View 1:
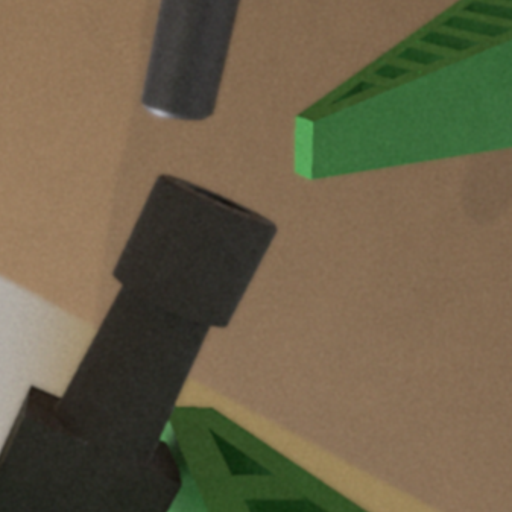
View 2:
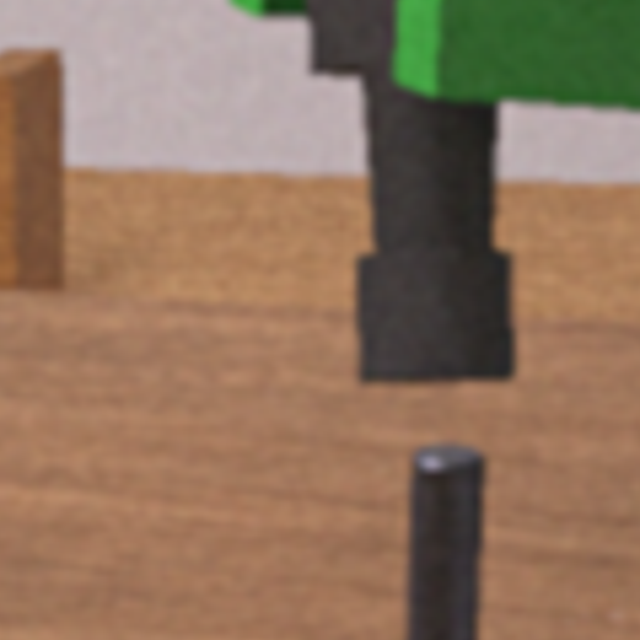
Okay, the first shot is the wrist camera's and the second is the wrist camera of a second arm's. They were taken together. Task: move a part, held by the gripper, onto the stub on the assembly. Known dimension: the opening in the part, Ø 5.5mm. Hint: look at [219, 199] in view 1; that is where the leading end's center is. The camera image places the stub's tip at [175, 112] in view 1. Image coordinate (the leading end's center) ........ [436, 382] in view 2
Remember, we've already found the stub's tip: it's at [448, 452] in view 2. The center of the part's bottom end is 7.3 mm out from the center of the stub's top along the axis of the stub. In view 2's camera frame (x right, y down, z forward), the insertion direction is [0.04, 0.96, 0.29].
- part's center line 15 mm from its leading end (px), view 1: [135, 367]
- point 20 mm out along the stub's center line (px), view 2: [459, 173]
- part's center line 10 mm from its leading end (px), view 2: [433, 233]
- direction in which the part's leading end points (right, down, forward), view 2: [0.02, 1.00, 0.01]
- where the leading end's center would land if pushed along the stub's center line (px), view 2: [432, 486]
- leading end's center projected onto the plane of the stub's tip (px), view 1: [242, 104]

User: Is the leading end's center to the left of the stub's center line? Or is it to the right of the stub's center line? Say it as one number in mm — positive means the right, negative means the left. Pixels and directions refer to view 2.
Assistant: -1

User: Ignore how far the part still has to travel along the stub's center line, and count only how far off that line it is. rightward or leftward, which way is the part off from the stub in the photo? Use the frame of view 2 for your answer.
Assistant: leftward

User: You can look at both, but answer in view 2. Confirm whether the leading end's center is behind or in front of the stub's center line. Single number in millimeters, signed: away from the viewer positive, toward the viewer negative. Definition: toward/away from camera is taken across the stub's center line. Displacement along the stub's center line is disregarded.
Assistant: -8

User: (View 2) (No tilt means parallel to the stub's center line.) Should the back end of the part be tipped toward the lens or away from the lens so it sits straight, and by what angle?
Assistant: Toward the lens, 16°

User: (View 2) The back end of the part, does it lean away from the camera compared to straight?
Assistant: Yes

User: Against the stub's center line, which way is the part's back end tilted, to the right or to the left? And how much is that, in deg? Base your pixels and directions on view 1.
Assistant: 13° left

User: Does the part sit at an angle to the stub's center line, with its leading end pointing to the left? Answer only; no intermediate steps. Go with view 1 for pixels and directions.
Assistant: no
